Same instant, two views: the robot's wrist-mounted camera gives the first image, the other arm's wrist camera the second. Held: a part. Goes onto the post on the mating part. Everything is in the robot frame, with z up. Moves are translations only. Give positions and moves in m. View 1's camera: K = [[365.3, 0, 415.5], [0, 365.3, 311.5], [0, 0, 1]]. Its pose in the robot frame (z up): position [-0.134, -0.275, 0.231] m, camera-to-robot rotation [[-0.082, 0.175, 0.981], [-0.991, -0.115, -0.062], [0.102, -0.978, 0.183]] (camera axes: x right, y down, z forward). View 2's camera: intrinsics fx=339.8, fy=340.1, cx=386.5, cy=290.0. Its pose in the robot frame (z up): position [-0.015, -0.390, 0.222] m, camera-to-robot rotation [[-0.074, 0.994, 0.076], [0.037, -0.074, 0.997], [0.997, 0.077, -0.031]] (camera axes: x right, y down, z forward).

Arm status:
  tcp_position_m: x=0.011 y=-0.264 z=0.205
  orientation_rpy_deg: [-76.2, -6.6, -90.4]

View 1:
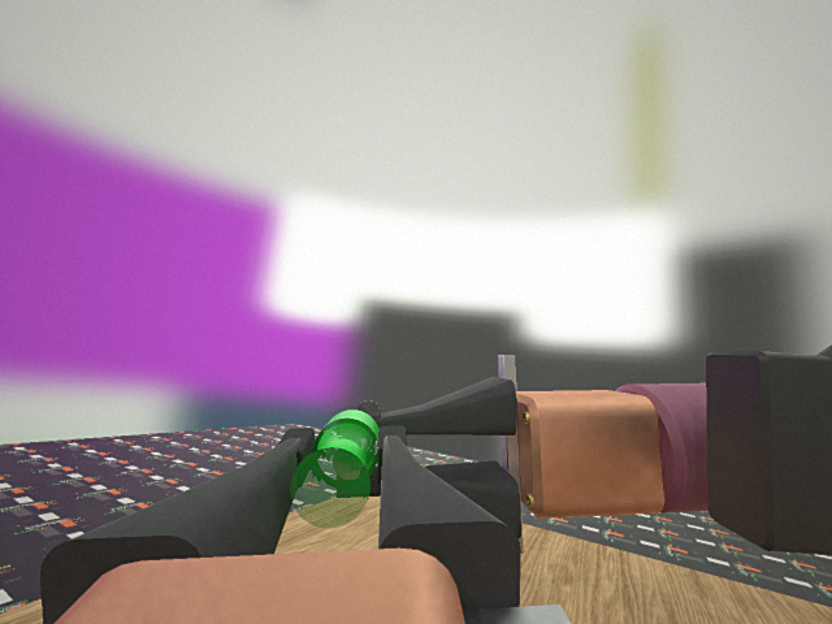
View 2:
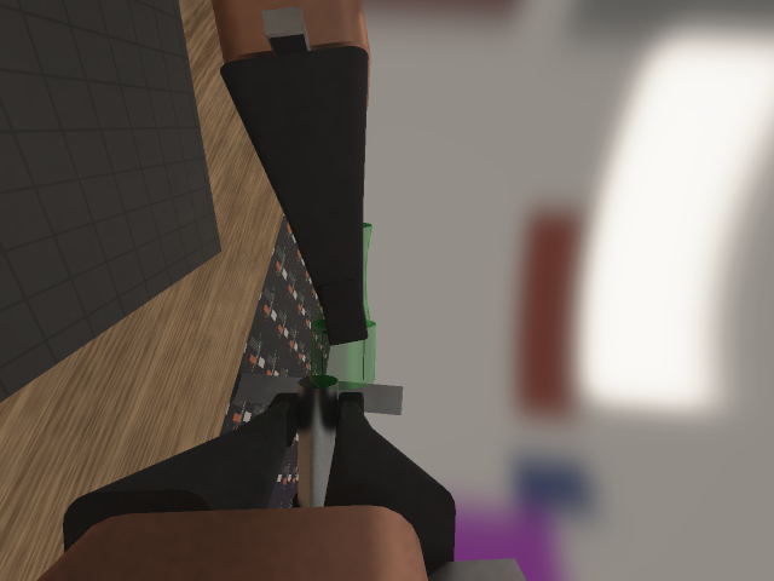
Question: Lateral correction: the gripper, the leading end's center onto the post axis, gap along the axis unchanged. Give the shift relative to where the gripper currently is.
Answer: x=0.001 y=-0.001 z=-0.009
